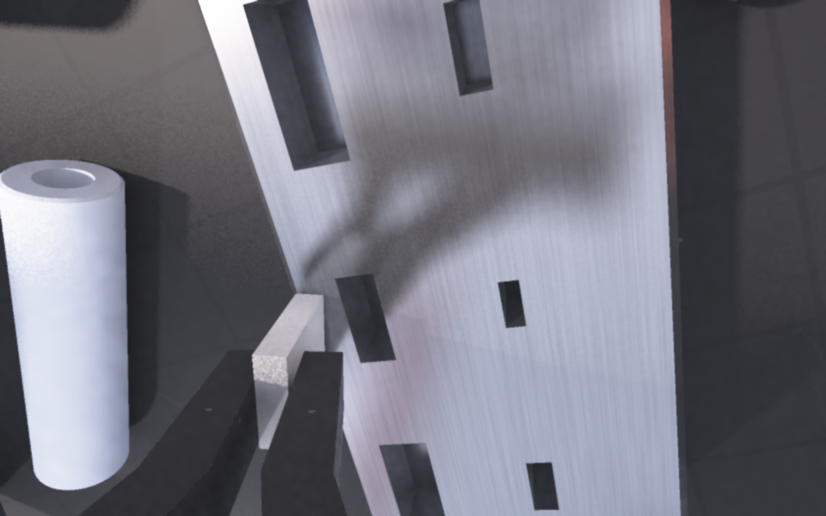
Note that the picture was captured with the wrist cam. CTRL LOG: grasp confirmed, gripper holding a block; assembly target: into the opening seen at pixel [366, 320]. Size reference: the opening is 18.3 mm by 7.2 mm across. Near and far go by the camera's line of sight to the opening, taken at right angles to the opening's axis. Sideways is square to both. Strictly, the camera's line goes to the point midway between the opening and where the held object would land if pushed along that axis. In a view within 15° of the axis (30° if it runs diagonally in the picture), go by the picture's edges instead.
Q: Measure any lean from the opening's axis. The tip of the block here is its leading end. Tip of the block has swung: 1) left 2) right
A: 1
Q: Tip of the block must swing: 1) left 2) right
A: 2
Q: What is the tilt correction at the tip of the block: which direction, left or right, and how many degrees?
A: Right, 2.2°
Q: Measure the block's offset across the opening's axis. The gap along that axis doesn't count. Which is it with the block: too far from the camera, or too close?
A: Too far from the camera, 8 mm.
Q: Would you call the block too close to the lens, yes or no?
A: No
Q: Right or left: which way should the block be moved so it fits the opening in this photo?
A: right
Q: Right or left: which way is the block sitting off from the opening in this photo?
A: left
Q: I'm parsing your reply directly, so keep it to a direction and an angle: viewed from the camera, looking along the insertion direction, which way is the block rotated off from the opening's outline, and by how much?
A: clockwise 13.6°
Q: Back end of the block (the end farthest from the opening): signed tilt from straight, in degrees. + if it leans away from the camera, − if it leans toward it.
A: -7.5°
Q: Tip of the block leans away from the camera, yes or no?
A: Yes
